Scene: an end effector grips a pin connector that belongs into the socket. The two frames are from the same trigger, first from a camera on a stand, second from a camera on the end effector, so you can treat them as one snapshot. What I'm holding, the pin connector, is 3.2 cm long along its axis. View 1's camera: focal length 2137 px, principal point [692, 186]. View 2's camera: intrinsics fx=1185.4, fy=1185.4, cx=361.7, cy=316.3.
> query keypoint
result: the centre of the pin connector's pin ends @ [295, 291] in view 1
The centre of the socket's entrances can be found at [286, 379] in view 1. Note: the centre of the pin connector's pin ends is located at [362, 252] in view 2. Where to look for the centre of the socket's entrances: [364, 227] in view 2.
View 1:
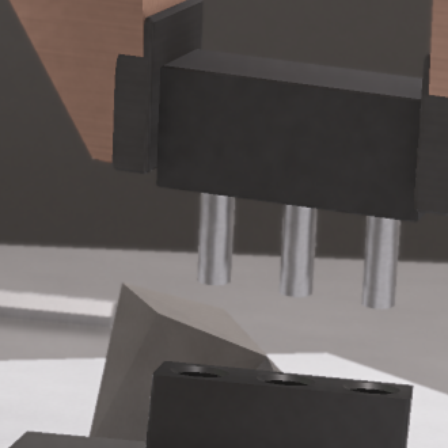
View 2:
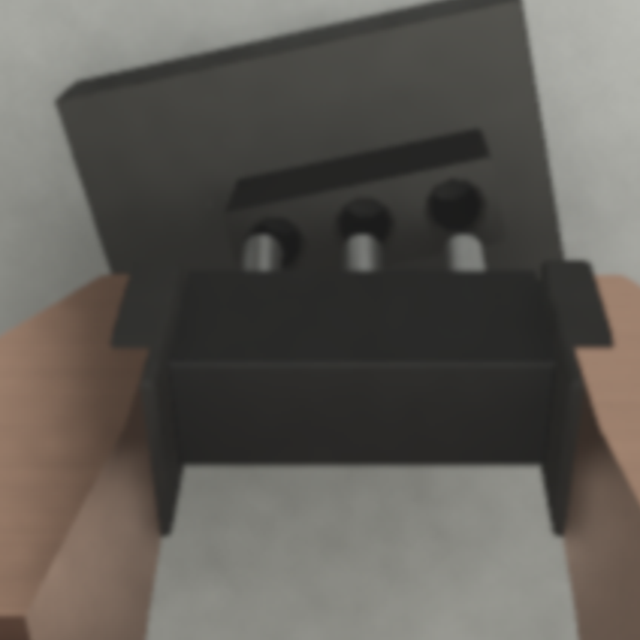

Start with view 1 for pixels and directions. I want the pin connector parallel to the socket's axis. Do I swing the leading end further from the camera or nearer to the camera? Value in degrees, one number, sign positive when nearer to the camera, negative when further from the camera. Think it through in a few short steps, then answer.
If it were straight, the pin connector would be seen about 82° from end-on
It's seen about 71° from end-on
Its back end leans 82 - 71 = 11° nearer to the camera, so its leading end points further from the camera
Final answer: +11
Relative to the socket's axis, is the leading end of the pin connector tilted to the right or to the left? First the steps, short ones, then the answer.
Leading end at [295, 291]
30 mm back along its center line: [307, 84]
If it were straight, that would be at [317, 80]
The difference has a component of 9.8 px to the left
At about 7.33 px/mm, that's 9.8 / 7.33 = 1.3 mm
Its back end leans asin(1.3 / 30) = 2° that way, so its leading end points to the right
Final answer: right
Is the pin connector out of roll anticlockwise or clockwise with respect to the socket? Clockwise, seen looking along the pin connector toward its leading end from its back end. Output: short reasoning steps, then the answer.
Across its leading end, its midline runs from [199, 278] to [393, 305]
Matched to the socket, that would run from [193, 284] to [396, 299]
So it's rolled about 12° clockwise
Final answer: clockwise
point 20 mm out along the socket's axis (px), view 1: [300, 239]
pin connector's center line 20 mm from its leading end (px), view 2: [362, 348]
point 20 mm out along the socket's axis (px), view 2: [363, 284]
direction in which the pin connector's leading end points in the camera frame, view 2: [0.00, -0.56, 0.83]
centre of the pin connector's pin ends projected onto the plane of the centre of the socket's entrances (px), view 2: [363, 219]
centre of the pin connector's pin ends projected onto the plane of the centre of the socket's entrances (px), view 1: [287, 378]
